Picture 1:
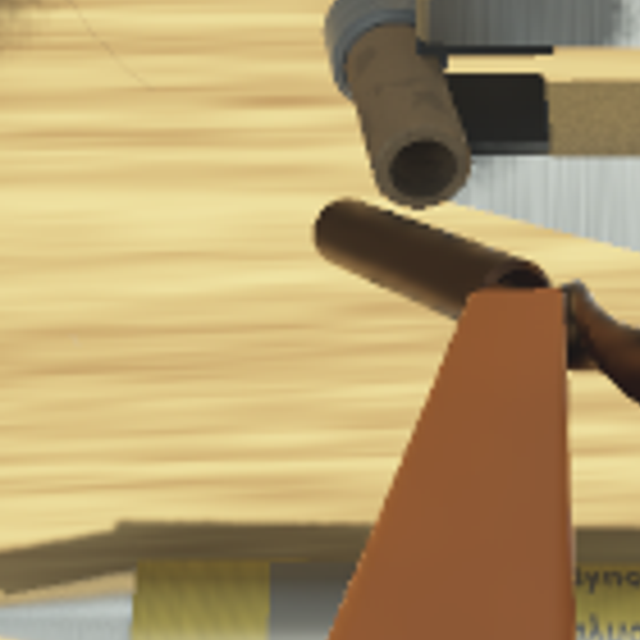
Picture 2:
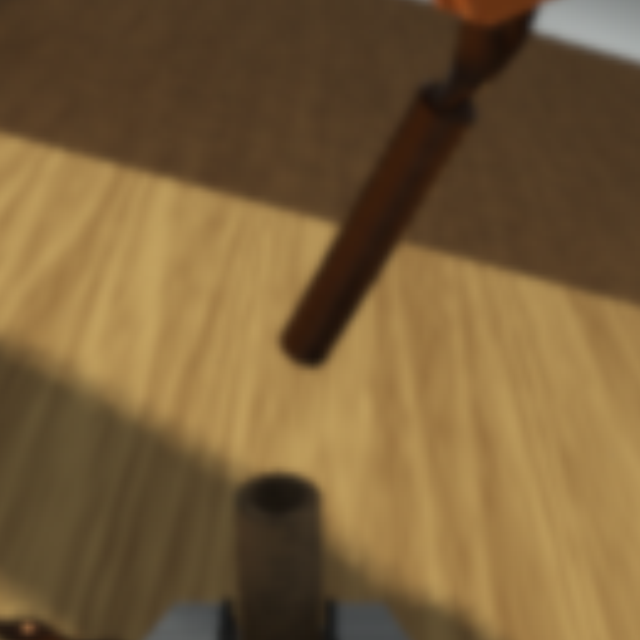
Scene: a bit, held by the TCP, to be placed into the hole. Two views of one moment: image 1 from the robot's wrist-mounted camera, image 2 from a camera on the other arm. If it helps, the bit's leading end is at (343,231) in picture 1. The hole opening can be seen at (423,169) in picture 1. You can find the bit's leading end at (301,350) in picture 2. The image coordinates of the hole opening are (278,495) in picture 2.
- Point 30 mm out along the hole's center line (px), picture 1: (480,354)
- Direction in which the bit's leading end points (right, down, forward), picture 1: [-0.46, -0.03, 0.88]
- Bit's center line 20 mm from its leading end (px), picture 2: (375,226)
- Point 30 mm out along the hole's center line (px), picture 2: (273,253)
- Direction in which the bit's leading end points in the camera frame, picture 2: [-0.39, 0.66, 0.65]
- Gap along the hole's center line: 13.2 mm
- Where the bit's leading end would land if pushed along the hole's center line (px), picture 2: (302,446)
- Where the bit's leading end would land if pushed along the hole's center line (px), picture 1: (326,156)
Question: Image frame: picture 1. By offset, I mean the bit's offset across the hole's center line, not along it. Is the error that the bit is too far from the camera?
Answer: No
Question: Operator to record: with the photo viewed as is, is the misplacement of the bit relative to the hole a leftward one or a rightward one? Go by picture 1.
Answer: Leftward
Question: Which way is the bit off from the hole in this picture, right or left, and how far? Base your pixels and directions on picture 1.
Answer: Left, 8.7 mm
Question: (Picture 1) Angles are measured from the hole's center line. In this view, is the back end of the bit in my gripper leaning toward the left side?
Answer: No
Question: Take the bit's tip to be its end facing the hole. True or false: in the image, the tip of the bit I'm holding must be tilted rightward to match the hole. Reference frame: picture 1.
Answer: True
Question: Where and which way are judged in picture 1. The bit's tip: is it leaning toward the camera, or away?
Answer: away
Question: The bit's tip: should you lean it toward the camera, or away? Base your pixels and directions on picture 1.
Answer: toward
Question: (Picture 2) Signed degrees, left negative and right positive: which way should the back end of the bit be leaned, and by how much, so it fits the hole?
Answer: -22°
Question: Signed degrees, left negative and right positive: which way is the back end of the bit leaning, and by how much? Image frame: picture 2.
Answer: +22°
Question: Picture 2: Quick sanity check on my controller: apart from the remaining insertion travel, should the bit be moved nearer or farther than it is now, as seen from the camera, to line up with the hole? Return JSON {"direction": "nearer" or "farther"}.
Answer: {"direction": "nearer"}
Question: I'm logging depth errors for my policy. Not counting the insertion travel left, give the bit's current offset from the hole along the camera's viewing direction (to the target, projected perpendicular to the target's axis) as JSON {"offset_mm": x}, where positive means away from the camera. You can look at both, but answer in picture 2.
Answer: {"offset_mm": 9.4}
